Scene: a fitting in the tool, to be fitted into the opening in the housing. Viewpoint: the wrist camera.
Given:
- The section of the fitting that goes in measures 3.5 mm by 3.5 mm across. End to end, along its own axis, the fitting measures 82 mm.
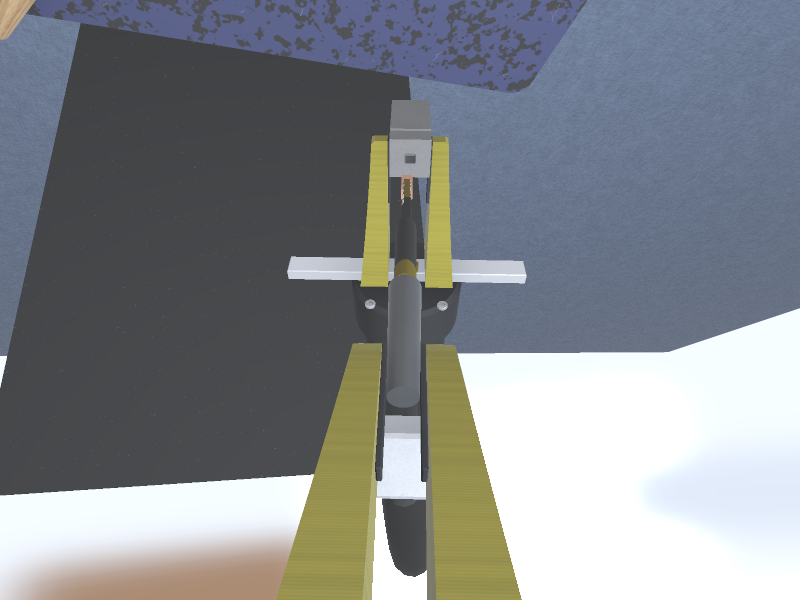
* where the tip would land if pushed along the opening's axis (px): (407, 142)
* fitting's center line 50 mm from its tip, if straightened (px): (405, 287)
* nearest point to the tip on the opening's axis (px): (409, 197)
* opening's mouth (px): (410, 158)

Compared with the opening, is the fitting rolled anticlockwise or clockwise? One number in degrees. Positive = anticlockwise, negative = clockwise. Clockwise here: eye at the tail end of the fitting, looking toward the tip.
0
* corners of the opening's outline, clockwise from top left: (404, 153), (415, 154), (415, 163), (404, 163)

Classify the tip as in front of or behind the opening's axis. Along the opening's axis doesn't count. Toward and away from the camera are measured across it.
in front

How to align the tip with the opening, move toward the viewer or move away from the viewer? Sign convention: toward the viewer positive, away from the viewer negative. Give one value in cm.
-0.66

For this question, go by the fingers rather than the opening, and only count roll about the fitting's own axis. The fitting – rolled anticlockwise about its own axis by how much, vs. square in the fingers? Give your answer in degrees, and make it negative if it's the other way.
0
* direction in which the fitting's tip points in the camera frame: [0.02, -0.71, 0.70]
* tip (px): (406, 179)

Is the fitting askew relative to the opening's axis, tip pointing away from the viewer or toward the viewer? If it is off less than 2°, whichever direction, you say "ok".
ok

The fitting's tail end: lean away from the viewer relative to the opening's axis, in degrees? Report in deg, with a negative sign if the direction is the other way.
0
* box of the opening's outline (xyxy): [404, 153, 415, 163]
